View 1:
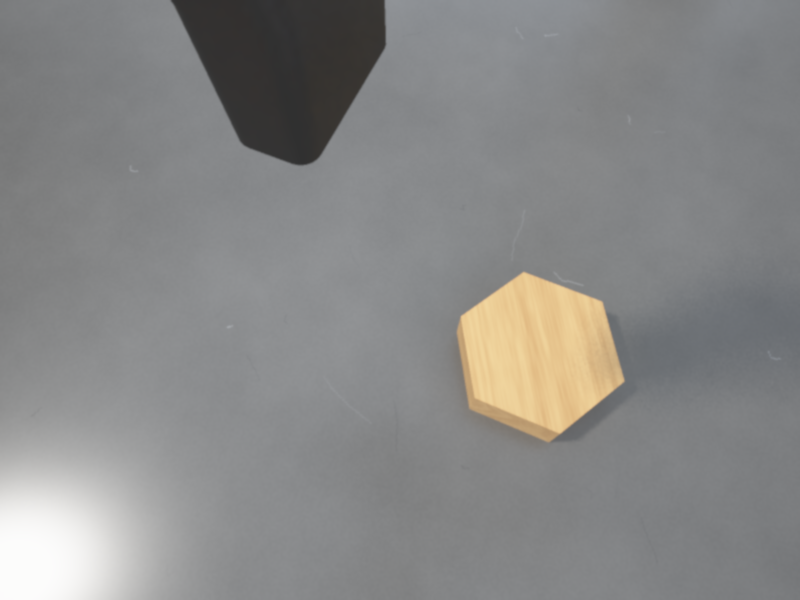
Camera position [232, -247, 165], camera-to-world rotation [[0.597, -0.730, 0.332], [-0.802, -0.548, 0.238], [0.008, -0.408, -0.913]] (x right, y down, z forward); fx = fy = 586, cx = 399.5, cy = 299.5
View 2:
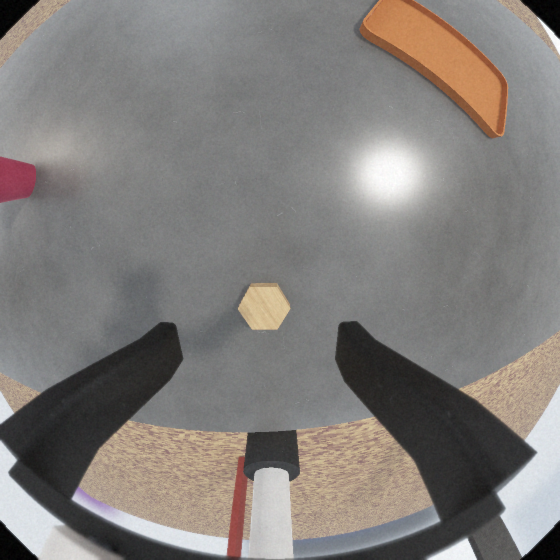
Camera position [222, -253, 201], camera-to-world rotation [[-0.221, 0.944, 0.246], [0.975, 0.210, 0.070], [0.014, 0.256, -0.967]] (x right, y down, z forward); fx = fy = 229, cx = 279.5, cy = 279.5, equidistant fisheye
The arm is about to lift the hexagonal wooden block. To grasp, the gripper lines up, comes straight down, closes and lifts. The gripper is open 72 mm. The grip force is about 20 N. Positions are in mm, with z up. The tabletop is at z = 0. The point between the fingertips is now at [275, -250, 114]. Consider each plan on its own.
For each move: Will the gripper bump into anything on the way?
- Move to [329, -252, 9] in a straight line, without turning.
No.
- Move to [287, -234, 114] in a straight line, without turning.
No.
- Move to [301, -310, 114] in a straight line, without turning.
No.
